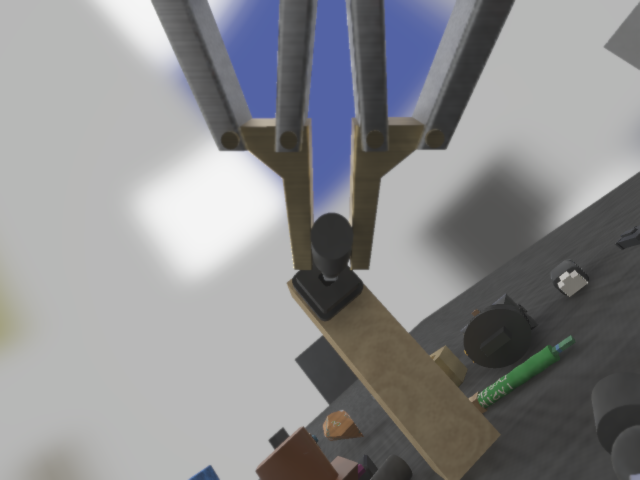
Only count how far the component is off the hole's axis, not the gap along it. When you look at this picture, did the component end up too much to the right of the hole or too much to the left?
right

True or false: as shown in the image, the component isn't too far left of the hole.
True

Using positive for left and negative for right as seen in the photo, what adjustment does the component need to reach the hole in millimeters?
+1.1 mm
